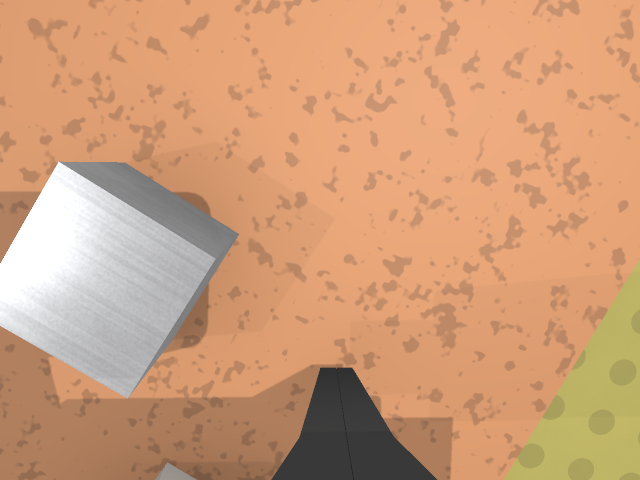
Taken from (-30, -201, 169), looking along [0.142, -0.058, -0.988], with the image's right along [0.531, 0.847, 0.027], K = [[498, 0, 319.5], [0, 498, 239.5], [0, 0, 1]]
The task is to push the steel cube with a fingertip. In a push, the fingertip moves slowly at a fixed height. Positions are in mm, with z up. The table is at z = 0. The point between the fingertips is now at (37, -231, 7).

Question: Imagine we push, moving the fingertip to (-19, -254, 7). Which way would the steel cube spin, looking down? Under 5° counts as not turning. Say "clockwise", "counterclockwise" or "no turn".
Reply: no turn

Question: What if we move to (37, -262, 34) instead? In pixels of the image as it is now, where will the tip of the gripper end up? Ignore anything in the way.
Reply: (252, 469)
